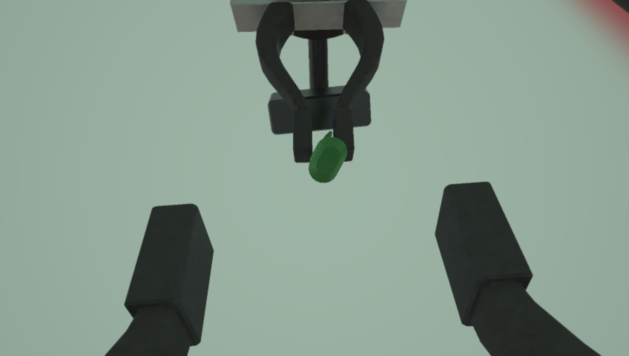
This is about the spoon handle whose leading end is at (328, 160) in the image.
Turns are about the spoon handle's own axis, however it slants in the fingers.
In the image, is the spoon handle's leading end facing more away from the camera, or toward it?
Toward
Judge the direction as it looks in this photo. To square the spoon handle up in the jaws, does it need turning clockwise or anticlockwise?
Anticlockwise
